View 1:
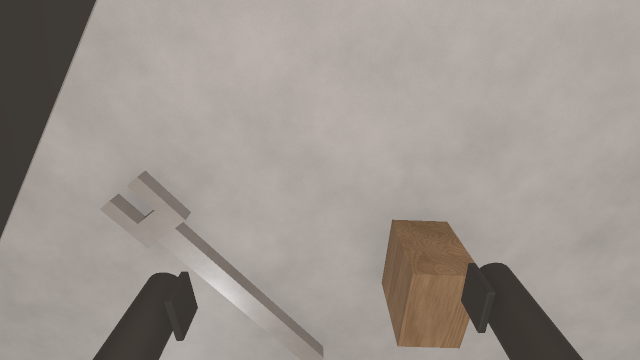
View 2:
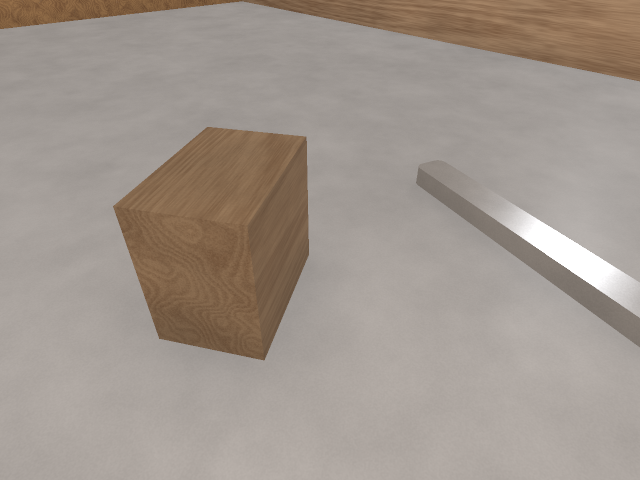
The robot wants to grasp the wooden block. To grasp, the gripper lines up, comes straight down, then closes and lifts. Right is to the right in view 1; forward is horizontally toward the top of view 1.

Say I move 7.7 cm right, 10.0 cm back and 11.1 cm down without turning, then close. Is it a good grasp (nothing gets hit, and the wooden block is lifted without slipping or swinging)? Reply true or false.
true

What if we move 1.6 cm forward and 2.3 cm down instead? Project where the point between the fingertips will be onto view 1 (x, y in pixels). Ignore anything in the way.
(327, 210)

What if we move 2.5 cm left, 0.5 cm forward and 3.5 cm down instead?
(268, 220)

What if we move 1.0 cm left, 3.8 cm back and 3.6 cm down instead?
(304, 290)
